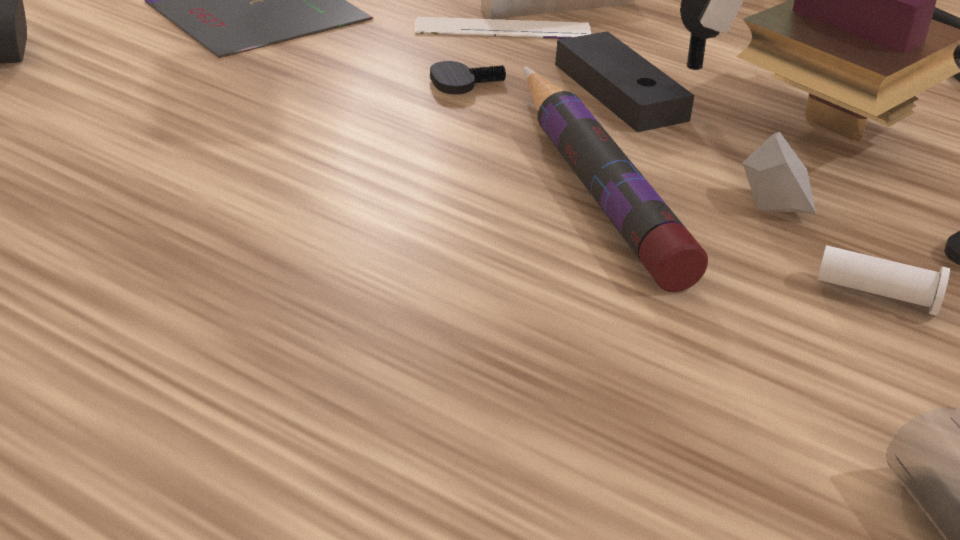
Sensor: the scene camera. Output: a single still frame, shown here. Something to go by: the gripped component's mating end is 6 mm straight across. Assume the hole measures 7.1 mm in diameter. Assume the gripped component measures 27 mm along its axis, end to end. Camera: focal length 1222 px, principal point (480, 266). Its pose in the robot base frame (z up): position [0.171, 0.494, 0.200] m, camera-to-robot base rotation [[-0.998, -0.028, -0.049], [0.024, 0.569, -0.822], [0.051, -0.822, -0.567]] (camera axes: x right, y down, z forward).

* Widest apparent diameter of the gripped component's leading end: 16 px
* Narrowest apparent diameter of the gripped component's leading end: 6 px
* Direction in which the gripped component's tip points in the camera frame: [-0.03, 0.84, 0.54]
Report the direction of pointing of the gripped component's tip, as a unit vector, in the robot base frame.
[-0.02, 0.03, -1.00]
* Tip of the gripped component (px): (694, 66)
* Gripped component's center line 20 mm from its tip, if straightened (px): (702, 15)
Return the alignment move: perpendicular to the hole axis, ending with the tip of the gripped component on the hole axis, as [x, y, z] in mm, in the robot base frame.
[18.4, 8.8, 0.0]
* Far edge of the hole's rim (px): (647, 77)
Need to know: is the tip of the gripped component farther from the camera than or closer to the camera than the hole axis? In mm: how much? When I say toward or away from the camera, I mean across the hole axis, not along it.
Farther, 12.5 mm
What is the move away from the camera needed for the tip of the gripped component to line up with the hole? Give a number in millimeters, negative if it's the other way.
-12.5
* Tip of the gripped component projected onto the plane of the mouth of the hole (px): (693, 73)
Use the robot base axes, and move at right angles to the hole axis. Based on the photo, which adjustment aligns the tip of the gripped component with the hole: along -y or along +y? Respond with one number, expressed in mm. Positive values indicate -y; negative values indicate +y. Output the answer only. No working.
-8.8
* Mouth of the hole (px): (646, 82)
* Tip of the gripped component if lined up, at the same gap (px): (647, 75)
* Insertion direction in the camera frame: [-0.05, 0.82, 0.57]
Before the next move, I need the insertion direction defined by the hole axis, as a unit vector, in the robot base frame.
[0.00, 0.00, -1.00]
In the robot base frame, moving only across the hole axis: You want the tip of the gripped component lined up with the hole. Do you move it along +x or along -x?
+x
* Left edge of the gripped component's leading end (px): (686, 66)
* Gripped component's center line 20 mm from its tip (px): (701, 14)
